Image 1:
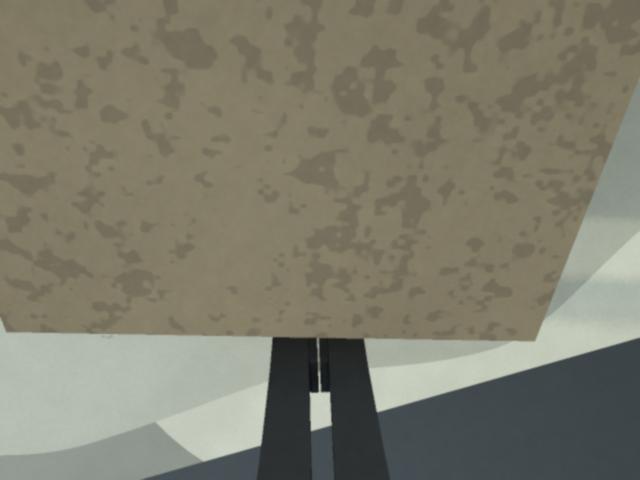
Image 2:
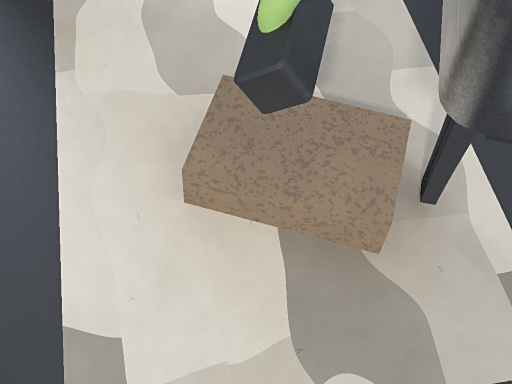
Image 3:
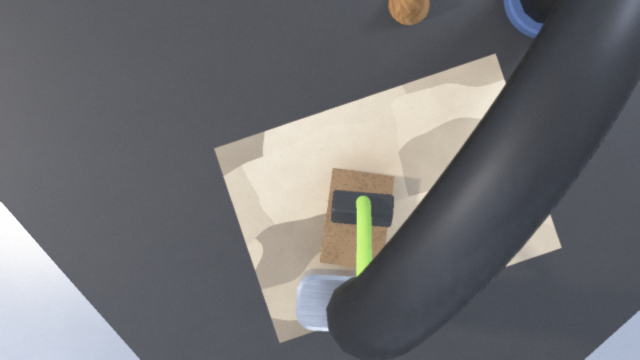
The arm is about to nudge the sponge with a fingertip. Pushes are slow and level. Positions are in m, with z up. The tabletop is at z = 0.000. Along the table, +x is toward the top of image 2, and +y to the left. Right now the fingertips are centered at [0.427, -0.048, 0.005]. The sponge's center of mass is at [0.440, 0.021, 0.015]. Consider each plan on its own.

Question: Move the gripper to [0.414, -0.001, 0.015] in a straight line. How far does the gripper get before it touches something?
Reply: About 0.016 m

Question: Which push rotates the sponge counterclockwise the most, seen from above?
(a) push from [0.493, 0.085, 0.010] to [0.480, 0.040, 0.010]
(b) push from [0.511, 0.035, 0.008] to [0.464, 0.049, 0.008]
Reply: (b)

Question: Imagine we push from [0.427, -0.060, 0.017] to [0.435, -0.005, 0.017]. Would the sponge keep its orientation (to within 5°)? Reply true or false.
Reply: true
